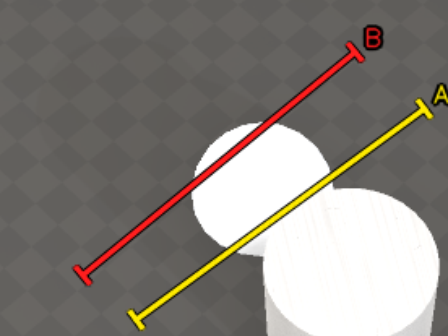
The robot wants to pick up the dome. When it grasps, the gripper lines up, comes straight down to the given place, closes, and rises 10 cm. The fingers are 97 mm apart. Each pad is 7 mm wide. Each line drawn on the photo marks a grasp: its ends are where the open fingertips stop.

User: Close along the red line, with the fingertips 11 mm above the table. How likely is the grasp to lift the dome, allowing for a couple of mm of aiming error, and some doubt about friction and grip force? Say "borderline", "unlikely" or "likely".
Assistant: unlikely
